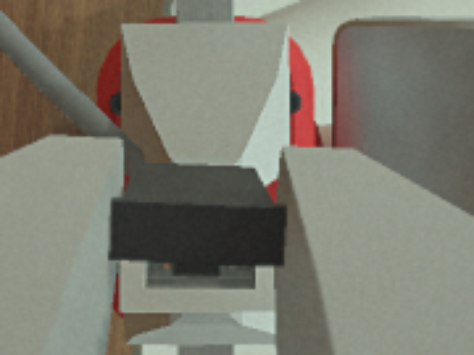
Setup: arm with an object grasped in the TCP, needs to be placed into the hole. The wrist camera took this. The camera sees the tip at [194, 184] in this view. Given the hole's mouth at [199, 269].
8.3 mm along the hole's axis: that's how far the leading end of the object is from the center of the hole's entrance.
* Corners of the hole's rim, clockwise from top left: [143, 248], [255, 248], [255, 288], [143, 289]
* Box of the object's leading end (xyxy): [135, 161, 254, 206]
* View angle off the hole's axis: 12.2°
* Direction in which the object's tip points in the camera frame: [0.04, -0.03, 1.00]
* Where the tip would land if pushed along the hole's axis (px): [195, 175]
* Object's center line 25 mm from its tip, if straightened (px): [191, 220]
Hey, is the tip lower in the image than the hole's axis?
No
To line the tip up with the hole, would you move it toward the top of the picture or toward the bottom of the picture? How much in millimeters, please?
Down, 11.4 mm
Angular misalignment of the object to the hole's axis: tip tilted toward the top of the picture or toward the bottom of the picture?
Up
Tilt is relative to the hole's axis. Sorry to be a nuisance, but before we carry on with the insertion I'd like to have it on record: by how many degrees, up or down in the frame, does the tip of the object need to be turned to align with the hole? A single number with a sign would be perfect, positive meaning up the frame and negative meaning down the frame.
-1.5°
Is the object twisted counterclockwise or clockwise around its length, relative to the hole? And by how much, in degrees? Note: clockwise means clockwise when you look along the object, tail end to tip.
Clockwise, 3.1°
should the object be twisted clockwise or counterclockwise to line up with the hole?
counterclockwise
